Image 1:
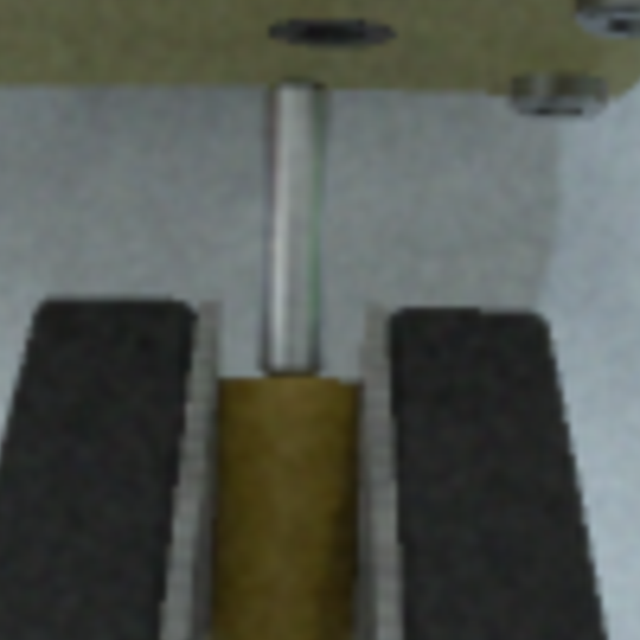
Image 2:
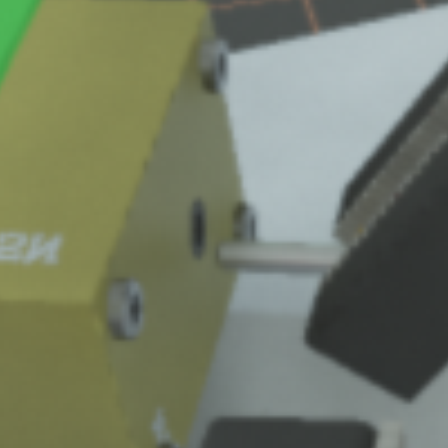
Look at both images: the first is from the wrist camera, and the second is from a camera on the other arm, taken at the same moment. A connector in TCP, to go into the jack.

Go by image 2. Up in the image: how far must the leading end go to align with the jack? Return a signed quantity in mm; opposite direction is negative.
3.0

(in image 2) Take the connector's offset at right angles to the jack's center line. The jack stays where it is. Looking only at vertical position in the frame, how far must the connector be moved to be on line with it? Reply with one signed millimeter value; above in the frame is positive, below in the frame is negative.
+3.0 mm
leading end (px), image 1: (298, 83)
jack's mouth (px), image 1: (331, 33)
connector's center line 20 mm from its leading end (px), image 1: (289, 411)
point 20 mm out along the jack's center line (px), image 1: (324, 367)
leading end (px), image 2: (219, 254)
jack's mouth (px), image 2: (198, 229)
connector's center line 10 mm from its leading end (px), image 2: (297, 258)
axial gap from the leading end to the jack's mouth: 2.7 mm
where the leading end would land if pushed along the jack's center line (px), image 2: (198, 253)
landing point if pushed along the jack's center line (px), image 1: (299, 41)
